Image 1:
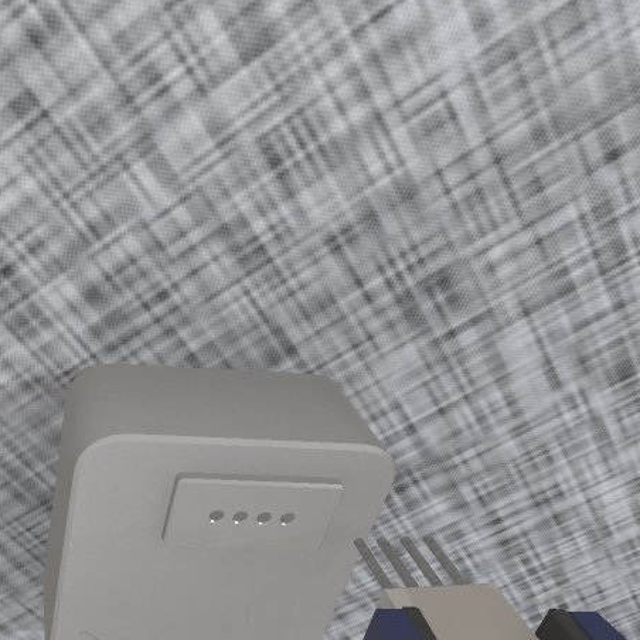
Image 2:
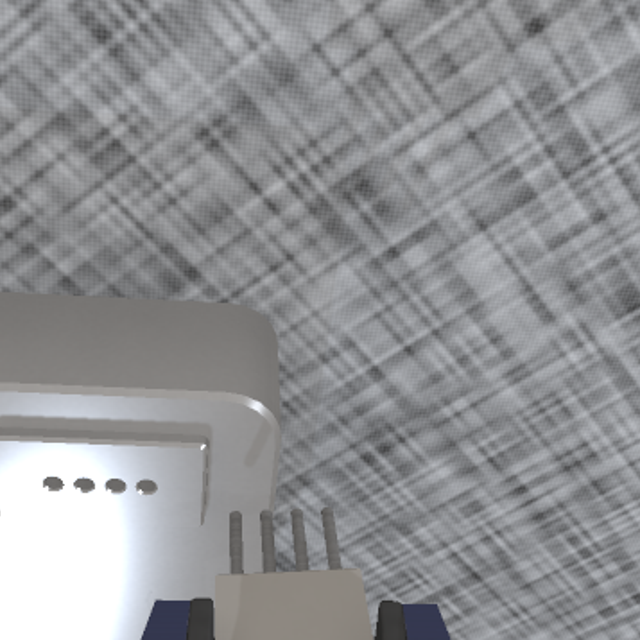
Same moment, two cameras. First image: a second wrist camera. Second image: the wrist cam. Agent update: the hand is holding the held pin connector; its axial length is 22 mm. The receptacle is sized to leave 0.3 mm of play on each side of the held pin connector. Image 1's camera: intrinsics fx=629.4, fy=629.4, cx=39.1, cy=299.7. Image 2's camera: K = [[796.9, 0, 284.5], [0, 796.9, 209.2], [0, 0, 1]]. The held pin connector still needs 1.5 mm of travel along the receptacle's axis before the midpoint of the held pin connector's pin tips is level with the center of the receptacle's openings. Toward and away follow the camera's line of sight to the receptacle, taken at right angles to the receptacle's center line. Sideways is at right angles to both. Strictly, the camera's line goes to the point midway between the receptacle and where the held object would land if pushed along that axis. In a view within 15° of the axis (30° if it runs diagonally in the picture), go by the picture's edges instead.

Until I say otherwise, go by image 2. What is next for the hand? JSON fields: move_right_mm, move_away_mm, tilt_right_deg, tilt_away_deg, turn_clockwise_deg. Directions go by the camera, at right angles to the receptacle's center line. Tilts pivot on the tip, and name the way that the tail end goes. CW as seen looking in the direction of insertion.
{"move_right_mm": -20.8, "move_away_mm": -0.9, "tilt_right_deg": -3, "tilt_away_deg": 0, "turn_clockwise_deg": 3}
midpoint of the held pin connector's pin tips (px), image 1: (393, 539)
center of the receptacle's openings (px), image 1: (252, 518)
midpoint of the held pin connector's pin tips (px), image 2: (281, 513)
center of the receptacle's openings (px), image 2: (100, 485)
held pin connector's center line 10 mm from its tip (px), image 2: (288, 591)
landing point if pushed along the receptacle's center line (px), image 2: (281, 502)
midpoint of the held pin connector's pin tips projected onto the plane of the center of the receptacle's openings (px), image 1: (387, 531)
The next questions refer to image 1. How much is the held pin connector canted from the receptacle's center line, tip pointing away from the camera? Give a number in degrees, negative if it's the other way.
-1.5
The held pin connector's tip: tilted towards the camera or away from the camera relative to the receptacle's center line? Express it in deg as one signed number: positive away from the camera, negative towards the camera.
-1.5
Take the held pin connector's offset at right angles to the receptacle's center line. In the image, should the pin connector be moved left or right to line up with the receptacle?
Left
